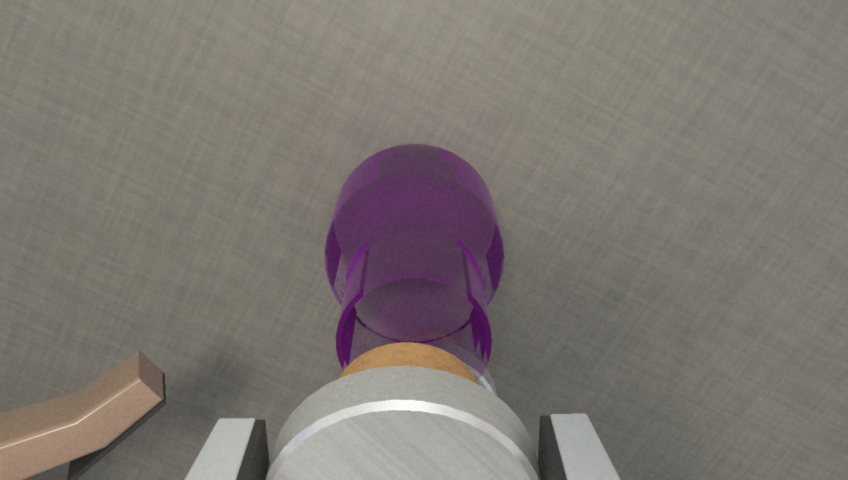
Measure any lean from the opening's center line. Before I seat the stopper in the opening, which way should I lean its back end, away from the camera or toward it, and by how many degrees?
Toward the camera, by 3 degrees.
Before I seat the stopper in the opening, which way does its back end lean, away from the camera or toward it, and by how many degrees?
Away from the camera, by 3 degrees.
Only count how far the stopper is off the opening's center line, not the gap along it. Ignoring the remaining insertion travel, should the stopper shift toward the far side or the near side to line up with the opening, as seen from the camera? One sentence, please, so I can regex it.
It should shift toward the far side.
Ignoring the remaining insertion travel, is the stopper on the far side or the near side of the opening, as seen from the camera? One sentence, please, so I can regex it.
It is on the near side.
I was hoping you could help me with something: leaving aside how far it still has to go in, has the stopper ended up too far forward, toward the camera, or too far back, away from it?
forward
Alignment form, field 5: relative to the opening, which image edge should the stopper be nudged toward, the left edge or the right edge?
Right edge
